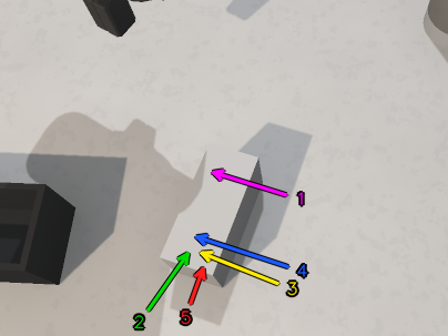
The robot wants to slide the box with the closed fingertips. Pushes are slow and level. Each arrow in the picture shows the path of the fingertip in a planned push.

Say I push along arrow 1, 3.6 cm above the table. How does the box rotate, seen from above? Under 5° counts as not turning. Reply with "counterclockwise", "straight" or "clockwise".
counterclockwise
